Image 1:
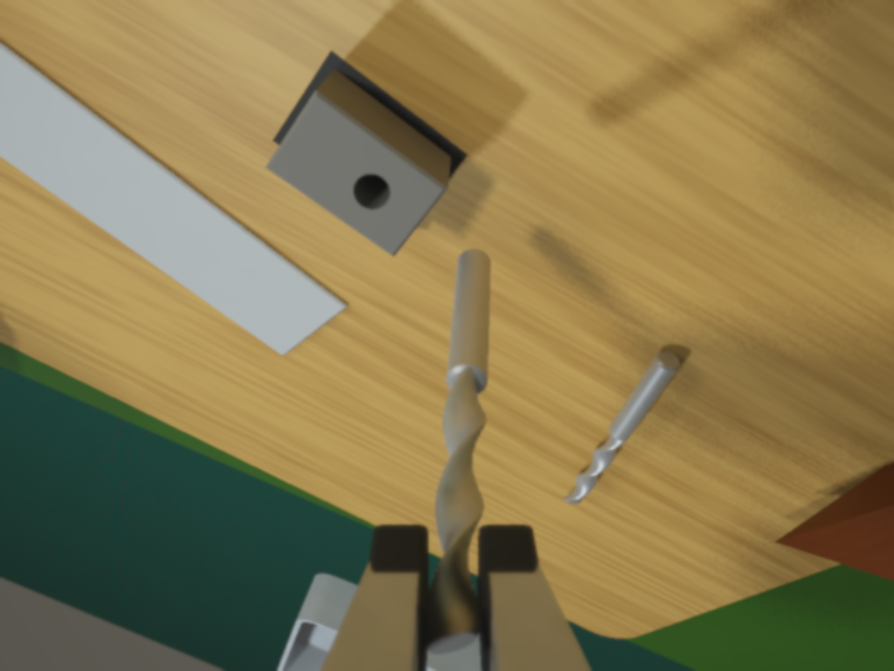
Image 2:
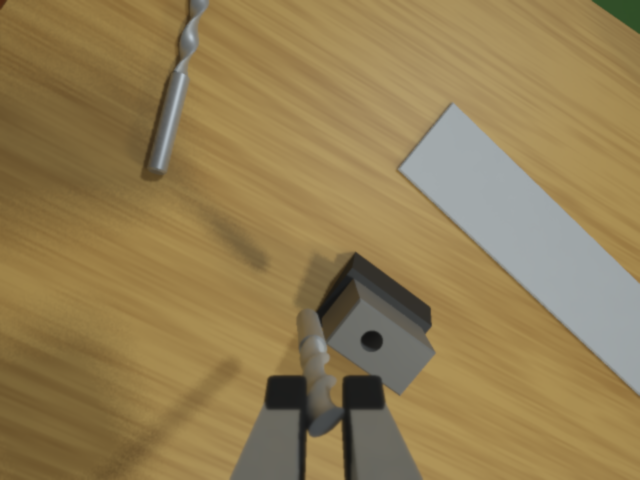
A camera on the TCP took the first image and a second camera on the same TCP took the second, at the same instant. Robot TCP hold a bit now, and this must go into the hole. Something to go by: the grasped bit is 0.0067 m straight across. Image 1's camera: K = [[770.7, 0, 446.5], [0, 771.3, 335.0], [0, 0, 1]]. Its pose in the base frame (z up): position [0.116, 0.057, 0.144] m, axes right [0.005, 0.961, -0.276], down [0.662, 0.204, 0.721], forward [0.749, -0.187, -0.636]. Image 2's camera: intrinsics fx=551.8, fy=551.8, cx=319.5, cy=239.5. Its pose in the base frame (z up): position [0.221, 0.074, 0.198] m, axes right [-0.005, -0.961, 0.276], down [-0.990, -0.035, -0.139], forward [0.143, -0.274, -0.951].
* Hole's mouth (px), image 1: (371, 191)
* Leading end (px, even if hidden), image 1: (474, 261)
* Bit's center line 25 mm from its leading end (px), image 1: (469, 337)
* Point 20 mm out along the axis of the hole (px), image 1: (359, 226)
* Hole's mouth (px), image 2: (371, 341)
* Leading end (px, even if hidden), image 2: (307, 319)
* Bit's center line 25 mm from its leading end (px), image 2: (310, 337)
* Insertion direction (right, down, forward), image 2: [-0.03, -0.20, 0.98]
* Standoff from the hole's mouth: 9 mm
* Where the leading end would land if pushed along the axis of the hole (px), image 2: (307, 309)
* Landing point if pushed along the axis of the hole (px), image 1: (474, 244)

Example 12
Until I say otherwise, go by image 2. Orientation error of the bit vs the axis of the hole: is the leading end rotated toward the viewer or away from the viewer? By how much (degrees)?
8° away

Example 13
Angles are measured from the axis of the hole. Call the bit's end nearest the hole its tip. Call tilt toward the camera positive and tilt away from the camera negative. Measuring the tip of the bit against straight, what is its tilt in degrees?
-8°

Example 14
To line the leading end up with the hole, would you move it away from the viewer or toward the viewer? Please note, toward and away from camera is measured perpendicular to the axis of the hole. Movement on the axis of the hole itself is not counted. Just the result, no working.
Away

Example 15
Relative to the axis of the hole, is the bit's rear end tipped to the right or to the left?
Right

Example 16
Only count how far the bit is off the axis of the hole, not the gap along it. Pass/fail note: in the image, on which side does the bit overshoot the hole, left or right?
Left

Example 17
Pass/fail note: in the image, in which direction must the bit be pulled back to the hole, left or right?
Right
